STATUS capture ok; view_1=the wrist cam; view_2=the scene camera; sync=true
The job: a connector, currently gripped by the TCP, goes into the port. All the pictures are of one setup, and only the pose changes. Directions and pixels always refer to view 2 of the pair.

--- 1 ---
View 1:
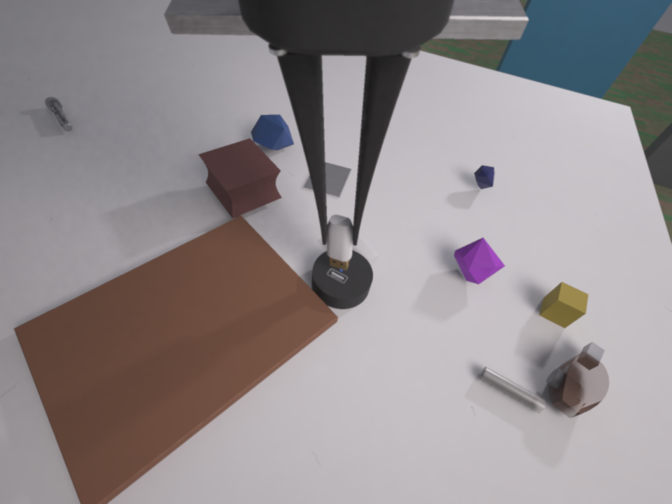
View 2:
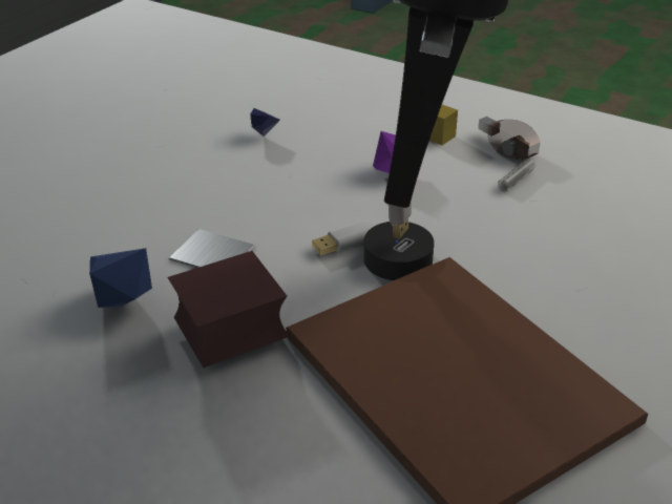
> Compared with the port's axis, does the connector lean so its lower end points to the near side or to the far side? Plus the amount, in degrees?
Far side, 5°
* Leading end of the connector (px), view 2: (400, 232)
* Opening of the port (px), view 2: (403, 245)
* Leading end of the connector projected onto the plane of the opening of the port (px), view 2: (400, 244)
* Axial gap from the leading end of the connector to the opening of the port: 8.6 mm

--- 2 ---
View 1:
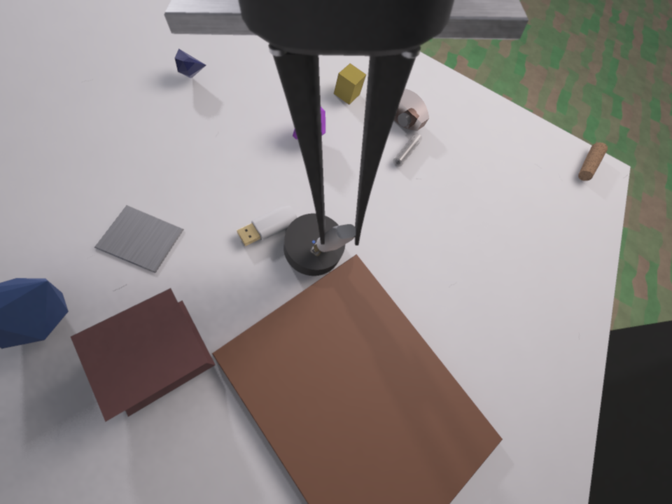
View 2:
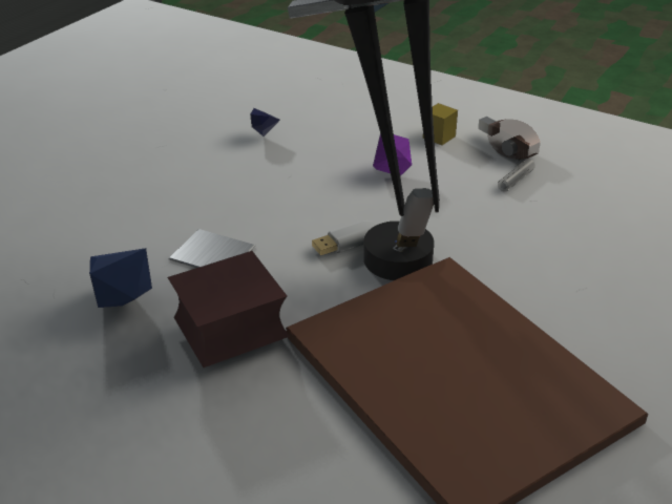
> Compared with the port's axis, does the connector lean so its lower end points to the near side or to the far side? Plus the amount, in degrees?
Far side, 8°
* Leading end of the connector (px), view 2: (406, 244)
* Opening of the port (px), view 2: (403, 245)
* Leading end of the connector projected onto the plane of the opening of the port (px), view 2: (406, 246)
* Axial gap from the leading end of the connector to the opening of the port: 1.3 mm

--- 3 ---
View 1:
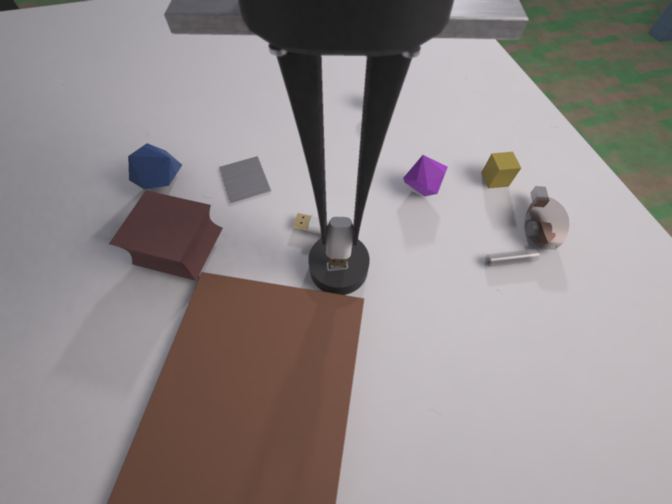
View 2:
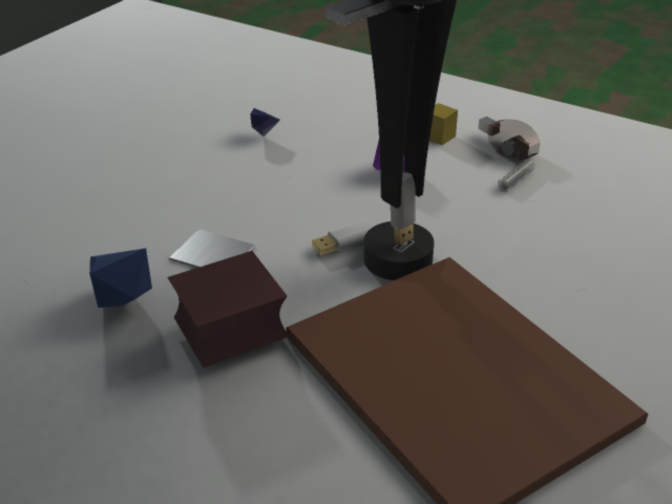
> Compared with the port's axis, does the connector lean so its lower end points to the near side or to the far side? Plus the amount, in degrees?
Near side, 7°
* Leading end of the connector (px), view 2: (404, 240)
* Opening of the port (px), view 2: (403, 245)
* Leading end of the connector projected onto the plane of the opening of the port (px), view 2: (403, 245)
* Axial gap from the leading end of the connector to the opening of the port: 3.2 mm

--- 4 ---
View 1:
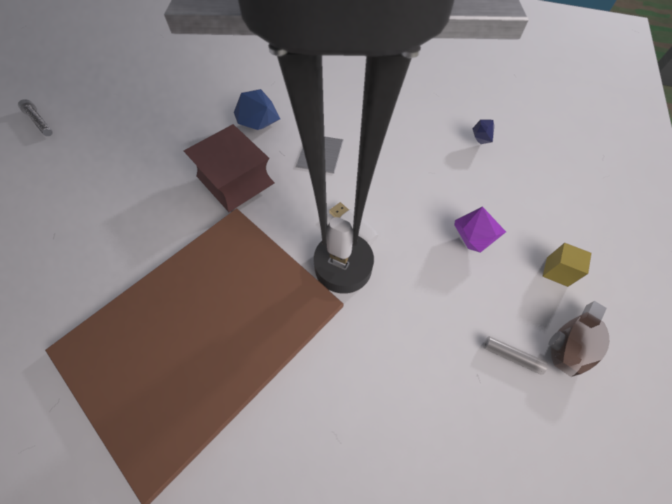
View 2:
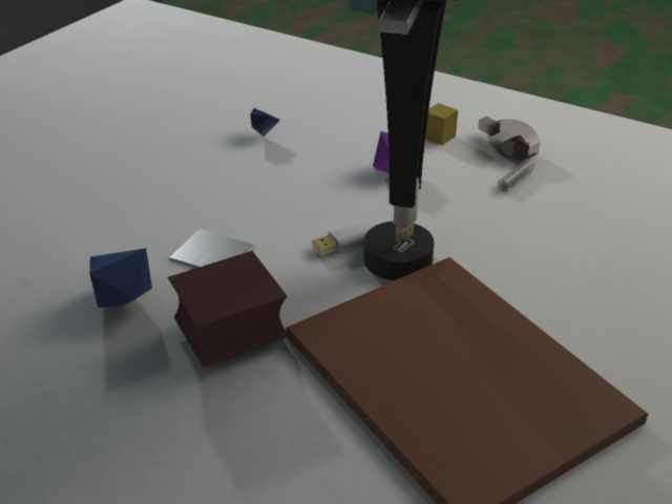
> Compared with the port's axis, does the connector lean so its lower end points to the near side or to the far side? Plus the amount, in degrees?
0°
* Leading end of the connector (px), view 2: (404, 237)
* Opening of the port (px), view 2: (403, 245)
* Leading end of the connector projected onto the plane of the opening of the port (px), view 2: (403, 245)
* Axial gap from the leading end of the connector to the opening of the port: 5.7 mm
